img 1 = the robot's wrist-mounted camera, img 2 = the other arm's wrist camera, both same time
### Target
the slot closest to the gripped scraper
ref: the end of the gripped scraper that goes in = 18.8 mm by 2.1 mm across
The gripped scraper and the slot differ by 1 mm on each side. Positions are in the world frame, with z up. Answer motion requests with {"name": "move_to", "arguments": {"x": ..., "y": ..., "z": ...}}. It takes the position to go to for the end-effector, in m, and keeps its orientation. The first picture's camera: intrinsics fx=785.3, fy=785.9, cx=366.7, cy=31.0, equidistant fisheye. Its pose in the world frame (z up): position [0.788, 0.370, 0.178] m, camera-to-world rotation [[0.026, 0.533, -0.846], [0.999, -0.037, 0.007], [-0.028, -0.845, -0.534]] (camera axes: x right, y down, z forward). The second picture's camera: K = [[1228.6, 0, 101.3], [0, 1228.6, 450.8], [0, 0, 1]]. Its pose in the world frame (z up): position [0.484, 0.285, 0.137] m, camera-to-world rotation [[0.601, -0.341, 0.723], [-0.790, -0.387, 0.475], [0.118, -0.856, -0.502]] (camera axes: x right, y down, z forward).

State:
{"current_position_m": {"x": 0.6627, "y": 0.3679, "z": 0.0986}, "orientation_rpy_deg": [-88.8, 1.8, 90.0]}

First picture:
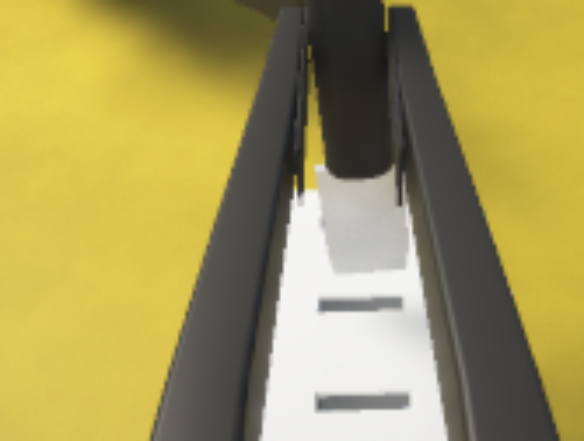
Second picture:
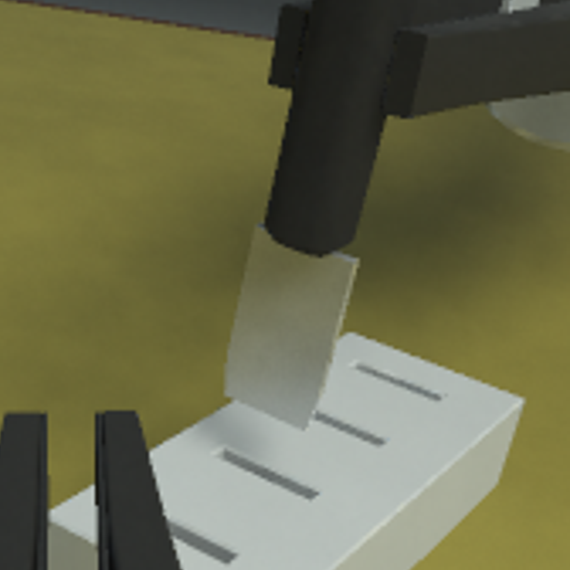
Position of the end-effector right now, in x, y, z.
{"x": 0.6627, "y": 0.3679, "z": 0.0986}
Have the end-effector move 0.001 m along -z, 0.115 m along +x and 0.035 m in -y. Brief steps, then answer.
Now at {"x": 0.6627, "y": 0.3679, "z": 0.0986}
Move by {"x": 0.1150, "y": -0.0350, "z": -0.0010}
x: 0.6627 + 0.1150 = 0.7777
y: 0.3679 - 0.0350 = 0.3329
z: 0.0986 - 0.0010 = 0.0976
=> {"name": "move_to", "arguments": {"x": 0.7777, "y": 0.3329, "z": 0.0976}}
